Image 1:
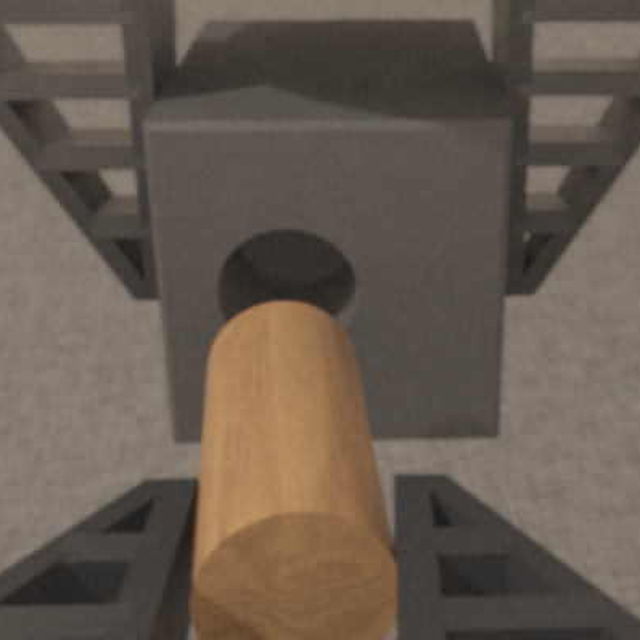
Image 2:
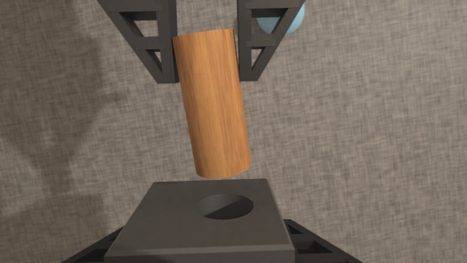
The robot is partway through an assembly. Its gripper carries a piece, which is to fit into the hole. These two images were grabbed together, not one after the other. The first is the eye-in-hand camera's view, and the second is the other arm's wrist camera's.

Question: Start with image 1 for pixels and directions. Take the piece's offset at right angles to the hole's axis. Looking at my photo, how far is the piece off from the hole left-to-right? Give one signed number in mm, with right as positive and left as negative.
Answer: +0.7 mm
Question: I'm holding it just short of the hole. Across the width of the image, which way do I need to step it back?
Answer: To the left.
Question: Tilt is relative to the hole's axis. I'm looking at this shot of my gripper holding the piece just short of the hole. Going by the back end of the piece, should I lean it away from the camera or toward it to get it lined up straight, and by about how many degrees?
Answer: Away from the camera, 4°
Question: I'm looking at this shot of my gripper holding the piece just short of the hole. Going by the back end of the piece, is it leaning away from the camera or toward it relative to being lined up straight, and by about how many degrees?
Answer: Toward the camera, 4°
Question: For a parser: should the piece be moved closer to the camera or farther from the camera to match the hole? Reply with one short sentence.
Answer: It should be moved closer to the camera.
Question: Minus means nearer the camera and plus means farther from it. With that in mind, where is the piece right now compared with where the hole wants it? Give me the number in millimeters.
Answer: +4.1 mm
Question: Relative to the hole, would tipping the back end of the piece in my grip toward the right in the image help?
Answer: No
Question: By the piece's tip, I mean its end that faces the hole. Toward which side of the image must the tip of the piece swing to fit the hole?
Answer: Right
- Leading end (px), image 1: [282, 367]
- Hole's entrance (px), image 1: [287, 292]
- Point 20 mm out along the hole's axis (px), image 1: [274, 379]
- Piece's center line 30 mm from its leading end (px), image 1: [292, 525]
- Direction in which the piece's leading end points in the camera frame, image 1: [-0.14, -0.31, 0.94]
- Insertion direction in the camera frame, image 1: [-0.03, -0.37, 0.93]
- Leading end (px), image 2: [223, 166]
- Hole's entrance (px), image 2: [224, 205]
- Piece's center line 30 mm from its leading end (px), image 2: [208, 70]
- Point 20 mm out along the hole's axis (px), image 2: [222, 142]
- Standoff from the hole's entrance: 11.1 mm
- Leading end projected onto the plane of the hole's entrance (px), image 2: [224, 199]
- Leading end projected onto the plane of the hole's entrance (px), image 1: [289, 321]
